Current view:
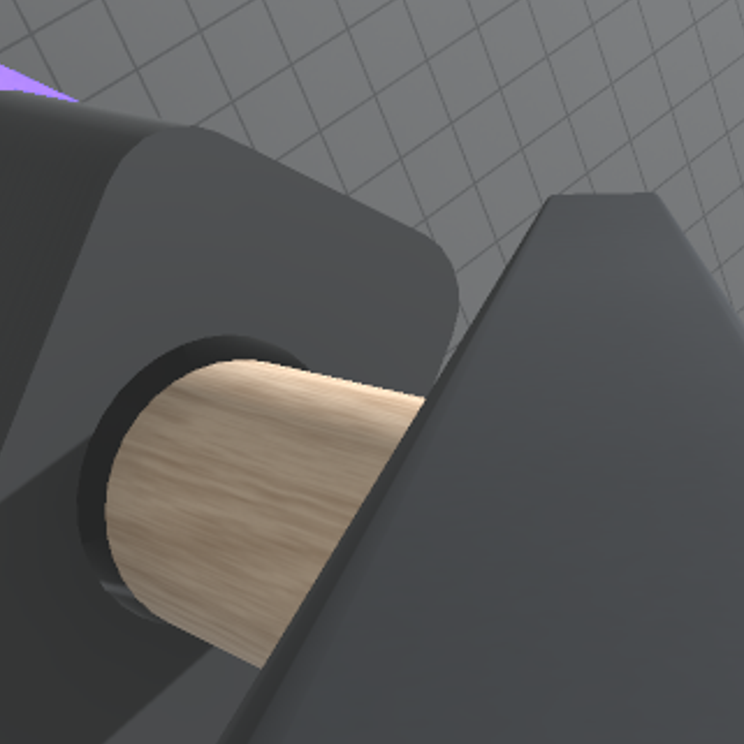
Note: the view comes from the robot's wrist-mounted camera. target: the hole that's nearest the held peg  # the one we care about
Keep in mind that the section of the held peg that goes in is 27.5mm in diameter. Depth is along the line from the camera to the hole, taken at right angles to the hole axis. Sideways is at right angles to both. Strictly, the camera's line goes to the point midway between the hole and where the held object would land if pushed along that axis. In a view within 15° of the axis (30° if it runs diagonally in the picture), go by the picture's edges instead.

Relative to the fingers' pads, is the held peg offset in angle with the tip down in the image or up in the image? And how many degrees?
12 degrees down
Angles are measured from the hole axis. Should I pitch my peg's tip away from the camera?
No.
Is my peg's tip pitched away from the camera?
Yes.
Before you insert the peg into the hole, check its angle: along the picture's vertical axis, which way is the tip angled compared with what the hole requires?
Down
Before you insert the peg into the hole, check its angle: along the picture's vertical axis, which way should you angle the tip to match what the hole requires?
Up
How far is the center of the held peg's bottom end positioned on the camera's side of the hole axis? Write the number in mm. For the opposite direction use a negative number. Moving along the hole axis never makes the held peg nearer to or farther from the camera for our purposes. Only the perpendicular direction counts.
-0.9
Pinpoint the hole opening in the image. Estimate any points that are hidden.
(215, 482)
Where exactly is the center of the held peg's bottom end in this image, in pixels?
(228, 494)
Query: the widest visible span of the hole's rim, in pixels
303
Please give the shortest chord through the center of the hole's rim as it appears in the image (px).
247
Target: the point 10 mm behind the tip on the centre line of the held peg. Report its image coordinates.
(278, 512)
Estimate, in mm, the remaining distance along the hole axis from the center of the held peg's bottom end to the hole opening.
1.5 mm
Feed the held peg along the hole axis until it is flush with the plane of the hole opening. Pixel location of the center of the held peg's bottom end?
(220, 490)
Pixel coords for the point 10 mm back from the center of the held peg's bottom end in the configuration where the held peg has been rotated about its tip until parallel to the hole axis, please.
(284, 520)
